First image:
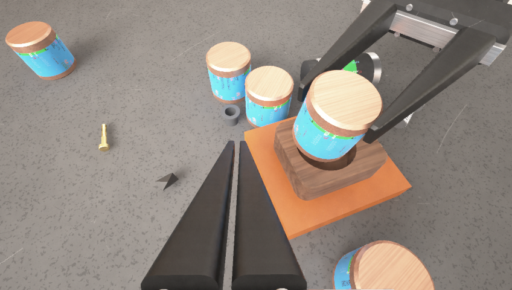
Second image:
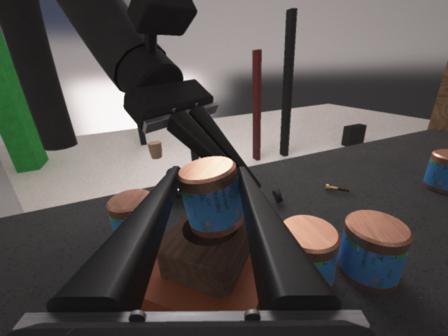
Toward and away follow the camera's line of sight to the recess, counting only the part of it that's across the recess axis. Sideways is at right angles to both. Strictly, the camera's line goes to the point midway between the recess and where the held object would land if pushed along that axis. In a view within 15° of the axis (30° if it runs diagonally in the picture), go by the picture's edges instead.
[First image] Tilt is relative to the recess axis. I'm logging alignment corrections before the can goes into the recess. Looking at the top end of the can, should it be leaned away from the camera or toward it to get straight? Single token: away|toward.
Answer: away
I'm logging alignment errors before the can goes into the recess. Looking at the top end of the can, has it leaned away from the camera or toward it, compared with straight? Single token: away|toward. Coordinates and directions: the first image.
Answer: toward
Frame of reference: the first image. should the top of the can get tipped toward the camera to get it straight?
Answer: no
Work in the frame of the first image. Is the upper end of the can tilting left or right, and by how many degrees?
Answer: Right, 7 degrees
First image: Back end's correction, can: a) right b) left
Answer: b
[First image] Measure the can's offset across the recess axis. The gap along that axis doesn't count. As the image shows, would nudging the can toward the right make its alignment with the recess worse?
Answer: No
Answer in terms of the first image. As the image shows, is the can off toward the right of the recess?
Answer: No
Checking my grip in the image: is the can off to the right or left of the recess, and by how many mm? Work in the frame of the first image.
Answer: Left, 6 mm
